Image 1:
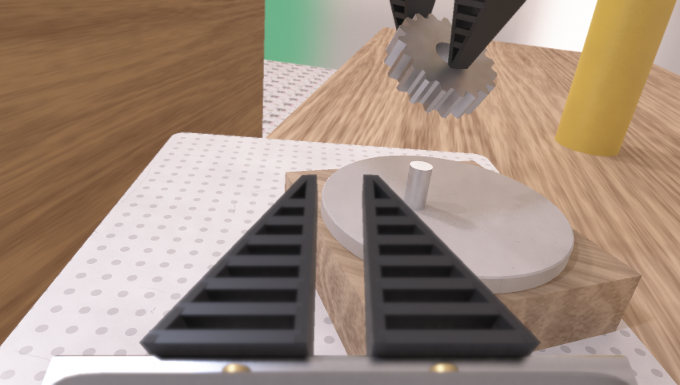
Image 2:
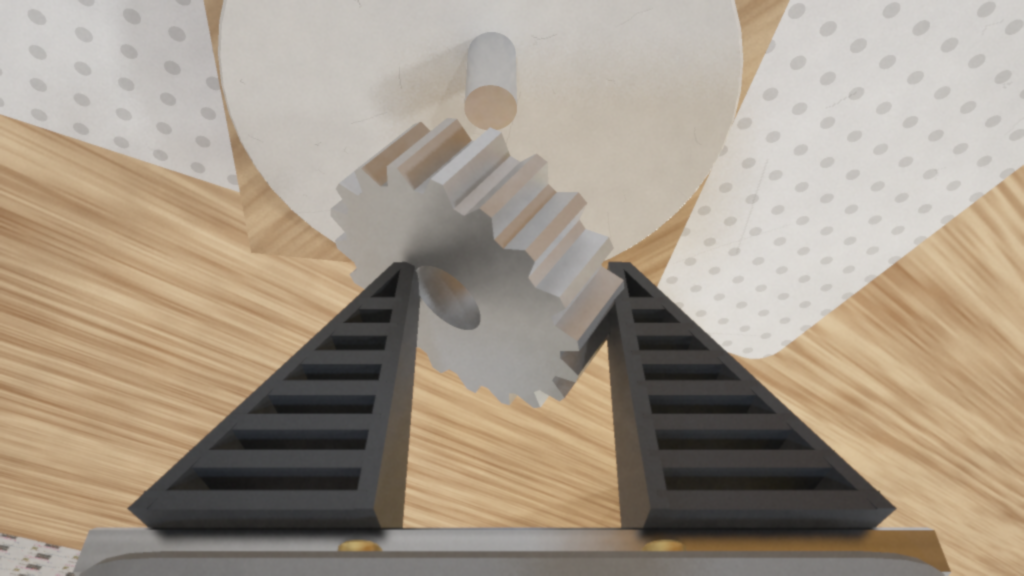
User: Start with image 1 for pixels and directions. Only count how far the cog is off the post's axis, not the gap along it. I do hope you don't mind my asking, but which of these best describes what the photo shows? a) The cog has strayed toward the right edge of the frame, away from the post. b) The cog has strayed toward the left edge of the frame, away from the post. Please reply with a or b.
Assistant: b

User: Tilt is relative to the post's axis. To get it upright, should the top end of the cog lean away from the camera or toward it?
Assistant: away

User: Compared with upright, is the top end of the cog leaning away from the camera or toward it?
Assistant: toward

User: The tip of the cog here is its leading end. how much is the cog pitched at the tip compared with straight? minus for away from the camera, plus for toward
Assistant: -27°

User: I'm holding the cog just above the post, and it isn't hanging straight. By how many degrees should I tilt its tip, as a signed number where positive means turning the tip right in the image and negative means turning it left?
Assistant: 22°

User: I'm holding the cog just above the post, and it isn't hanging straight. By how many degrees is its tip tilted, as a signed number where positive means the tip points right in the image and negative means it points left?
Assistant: -22°
